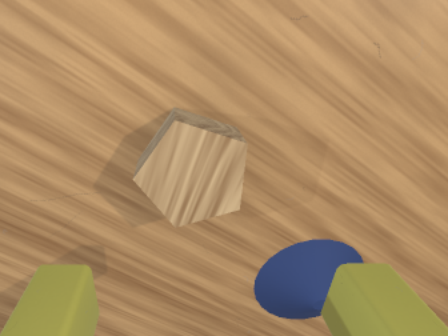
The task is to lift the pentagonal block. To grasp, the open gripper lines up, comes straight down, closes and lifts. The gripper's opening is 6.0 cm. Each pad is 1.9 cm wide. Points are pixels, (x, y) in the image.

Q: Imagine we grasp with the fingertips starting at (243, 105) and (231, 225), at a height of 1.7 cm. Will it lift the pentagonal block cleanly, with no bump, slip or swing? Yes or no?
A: Yes
